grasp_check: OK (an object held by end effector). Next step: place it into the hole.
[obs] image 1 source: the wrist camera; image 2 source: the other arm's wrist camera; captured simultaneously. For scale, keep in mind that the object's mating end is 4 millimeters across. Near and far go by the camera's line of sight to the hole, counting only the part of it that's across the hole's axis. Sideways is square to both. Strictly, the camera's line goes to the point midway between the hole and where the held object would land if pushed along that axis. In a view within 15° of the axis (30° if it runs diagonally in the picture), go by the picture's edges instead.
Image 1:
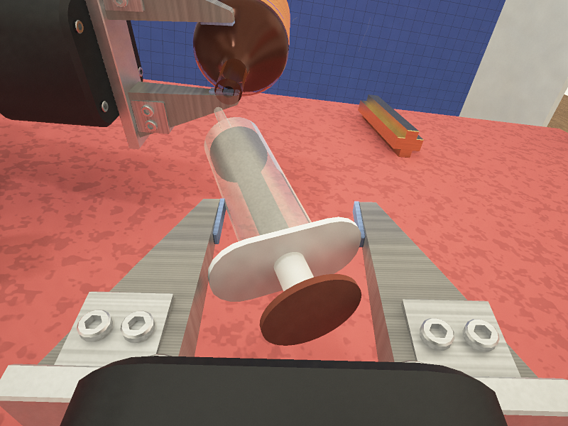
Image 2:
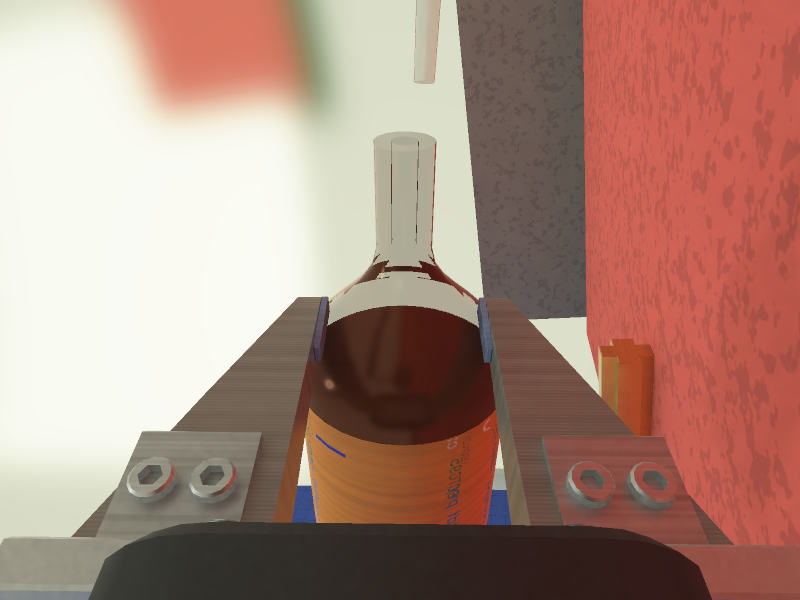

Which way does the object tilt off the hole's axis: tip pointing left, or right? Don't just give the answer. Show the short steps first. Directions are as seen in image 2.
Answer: Tip at [424, 82]
10 mm back along its center line: [427, 11]
If it were straight, that would be at [426, 9]
The difference has a component of 2.4 px right
At about 6.85 px/mm, that's 2.4 / 6.85 = 0.4 mm
Its rear end leans asin(0.4 / 10) = 2° that way, so its tip points left
Final answer: Left

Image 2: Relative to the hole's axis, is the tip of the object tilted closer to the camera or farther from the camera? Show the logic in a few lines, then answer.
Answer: If it were straight, the object would be seen about 78° from end-on
It's seen about 99° from end-on
Its rear end leans 99 - 78 = 21° farther from the camera, so its tip points closer to the camera
Final answer: Closer

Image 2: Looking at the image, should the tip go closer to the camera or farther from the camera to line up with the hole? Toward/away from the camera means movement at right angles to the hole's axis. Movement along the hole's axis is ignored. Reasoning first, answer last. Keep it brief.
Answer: Image 2: tip at [424, 82], hole at [404, 140]
Image 1: tip at [218, 110], hole at [228, 92]
Let g be the gap along the axis, d the offset away from image 2's camera, and s the offset to the right in image 2
s ≈ 2.9 mm
In image 2 it looks 8.6 mm out along the axis: 0.95 g + 0.31 d = 8.6
In image 1 it looks -1.6 mm across the axis (right is positive): 0.94 d + 0.33 s = -1.6
Solving: g = 9.9 mm, d = -2.7 mm
Final answer: Farther
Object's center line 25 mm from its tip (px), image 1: [235, 148]
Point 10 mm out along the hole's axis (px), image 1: [224, 104]
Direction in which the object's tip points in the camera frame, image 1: [-0.34, -0.66, 0.67]
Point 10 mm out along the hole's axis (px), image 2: [405, 77]
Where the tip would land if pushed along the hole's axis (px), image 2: [422, 146]
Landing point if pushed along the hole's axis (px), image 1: [221, 98]
